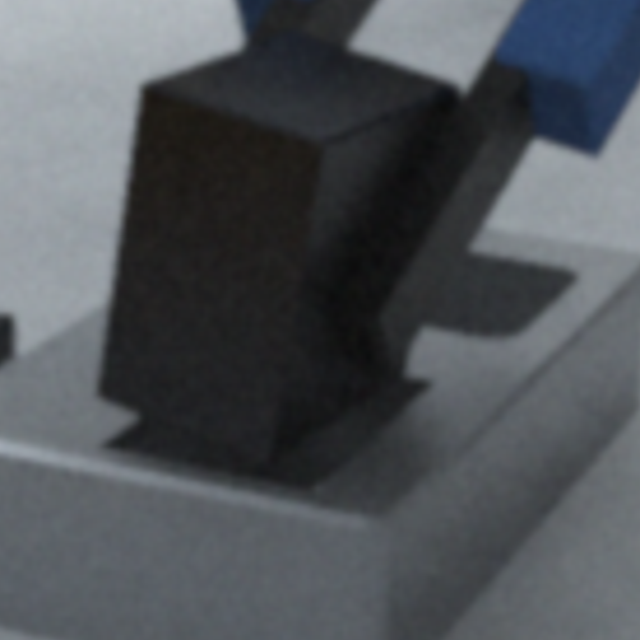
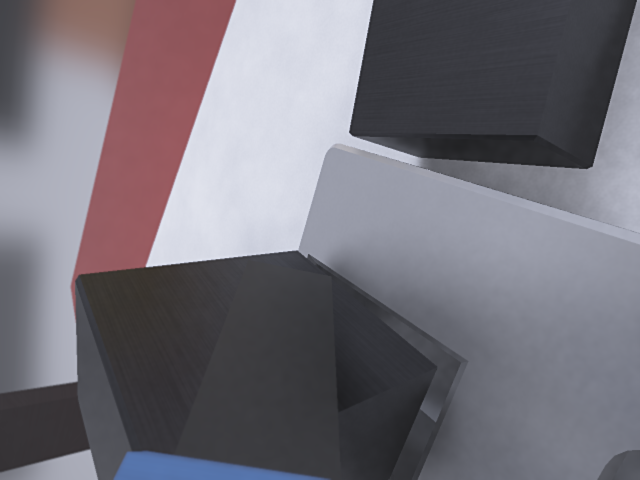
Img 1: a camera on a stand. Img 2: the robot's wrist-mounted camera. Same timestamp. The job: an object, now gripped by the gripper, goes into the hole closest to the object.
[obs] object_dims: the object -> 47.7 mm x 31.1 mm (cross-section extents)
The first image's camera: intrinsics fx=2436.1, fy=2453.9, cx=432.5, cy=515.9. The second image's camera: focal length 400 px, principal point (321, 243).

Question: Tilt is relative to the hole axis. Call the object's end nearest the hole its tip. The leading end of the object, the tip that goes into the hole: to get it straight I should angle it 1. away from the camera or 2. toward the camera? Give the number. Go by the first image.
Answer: 2
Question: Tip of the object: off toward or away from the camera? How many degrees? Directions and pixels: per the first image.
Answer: Away, 3°
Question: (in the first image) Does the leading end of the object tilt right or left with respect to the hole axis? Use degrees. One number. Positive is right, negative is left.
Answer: -7
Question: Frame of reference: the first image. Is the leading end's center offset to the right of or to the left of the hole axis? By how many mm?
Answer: 3.2 mm left
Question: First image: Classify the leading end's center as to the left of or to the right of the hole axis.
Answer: left
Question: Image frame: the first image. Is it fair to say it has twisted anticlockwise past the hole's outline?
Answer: No
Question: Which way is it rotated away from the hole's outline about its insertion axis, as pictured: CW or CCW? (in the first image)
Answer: CW
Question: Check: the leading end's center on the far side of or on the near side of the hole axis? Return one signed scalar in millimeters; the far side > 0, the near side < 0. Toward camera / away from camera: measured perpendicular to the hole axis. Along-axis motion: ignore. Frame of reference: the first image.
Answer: 0.5
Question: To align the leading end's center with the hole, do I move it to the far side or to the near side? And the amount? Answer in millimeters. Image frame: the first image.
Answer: 0.5 mm to the near side
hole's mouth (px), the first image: (274, 412)
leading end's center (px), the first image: (255, 390)
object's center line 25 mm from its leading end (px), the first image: (280, 245)
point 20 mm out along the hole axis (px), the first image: (278, 295)
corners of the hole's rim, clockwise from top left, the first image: (115, 445), (246, 349), (421, 383), (306, 485)
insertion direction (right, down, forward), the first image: [-0.06, 0.91, 0.40]
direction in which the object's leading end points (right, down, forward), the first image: [-0.19, 0.88, 0.44]
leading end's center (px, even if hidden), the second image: (341, 351)
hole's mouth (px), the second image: (349, 362)
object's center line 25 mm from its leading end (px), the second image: (248, 382)
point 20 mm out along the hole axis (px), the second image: (284, 375)
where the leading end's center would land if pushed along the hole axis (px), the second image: (351, 349)
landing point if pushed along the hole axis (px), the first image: (255, 411)
